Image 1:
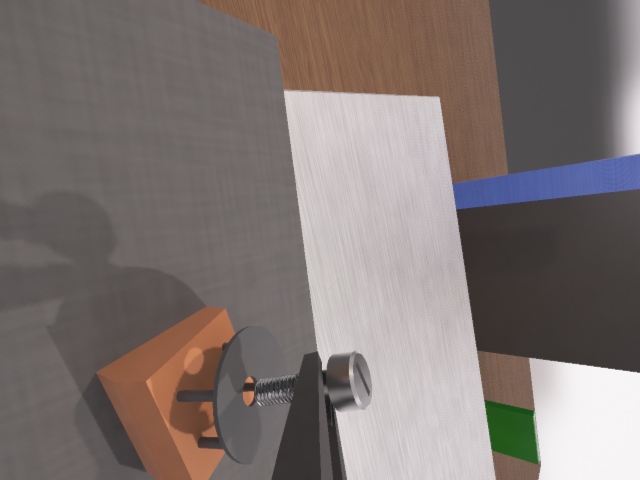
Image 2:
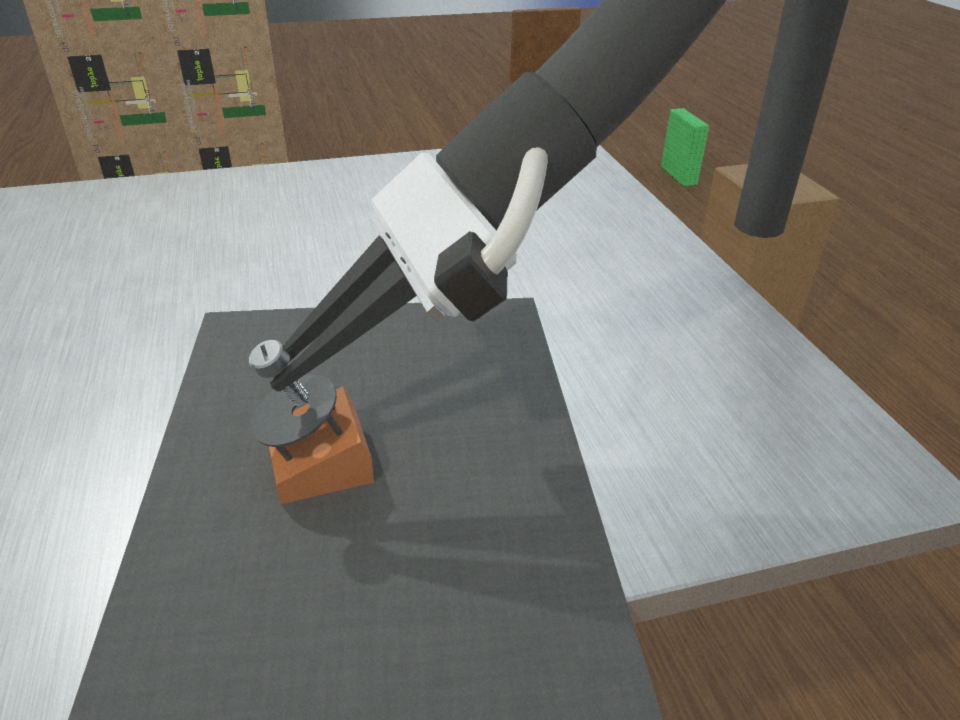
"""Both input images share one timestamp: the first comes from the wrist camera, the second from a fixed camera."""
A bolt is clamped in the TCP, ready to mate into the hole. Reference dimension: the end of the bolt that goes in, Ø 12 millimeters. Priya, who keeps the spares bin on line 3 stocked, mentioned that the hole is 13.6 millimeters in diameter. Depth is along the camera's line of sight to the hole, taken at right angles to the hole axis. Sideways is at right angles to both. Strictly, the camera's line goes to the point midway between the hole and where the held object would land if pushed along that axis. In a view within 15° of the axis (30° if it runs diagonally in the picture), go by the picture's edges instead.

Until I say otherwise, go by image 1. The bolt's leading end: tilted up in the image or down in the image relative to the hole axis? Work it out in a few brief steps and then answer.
Leading end at (261, 392)
30 mm back along its center line: (319, 384)
If it were straight, that would be at (321, 391)
The difference has a component of 6.7 px up in the image
At about 2.52 px/mm, that's 6.7 / 2.52 = 2.7 mm
Its tail end leans asin(2.7 / 30) = 5° that way, so its leading end points down in the image
Answer: Down
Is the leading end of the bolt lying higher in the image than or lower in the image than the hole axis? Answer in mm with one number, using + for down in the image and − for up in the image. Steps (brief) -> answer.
Leading end at (261, 392), hole at (250, 391)
Gap along the axis ≈ 9.1 mm
Pushed straight in, it lands at (244, 392)
Its miss has a component of 1.7 px down in the image
Scale that way ≈ 2.28 px/mm
Offset = 1.7 / 2.28 = 0.7 mm
Answer: 0.7
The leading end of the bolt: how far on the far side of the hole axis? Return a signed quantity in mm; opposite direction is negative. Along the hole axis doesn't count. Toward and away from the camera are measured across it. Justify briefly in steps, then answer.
Image 1: leading end at (261, 392), hole at (250, 391)
Image 2: leading end at (300, 399), hole at (300, 408)
Let g be the gap along the axis, d the offset away from image 1's camera, and s the offset downward in image 1
s ≈ 0.7 mm
In image 1 it looks 4.7 mm out along the axis: 0.84 g + 0.55 d = 4.7
In image 2 it looks 3.7 mm across the axis (right is positive): -0.6 d + 0.8 s = 3.7
Solving: g = 9.0 mm, d = -5.2 mm
Answer: -5.2
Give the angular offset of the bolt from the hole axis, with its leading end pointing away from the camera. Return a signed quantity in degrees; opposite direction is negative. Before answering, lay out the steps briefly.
Leading end at (261, 392)
30 mm back along its center line: (319, 384)
If it were straight, that would be at (321, 391)
The difference has a component of 1.7 px closer to the camera
At about 0.91 px/mm, that's 1.7 / 0.91 = 1.9 mm
Its tail end leans asin(1.9 / 30) = 4° that way, so its leading end points farther from the camera
Answer: 4
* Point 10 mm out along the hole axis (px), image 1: (269, 390)
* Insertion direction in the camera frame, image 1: [-0.92, 0.16, 0.36]
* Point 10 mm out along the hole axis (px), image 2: (293, 398)
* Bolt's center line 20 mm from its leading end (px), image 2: (287, 381)
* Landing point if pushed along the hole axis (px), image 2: (307, 407)
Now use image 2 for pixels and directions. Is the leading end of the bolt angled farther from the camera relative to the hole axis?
Yes
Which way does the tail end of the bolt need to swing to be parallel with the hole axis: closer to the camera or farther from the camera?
Farther
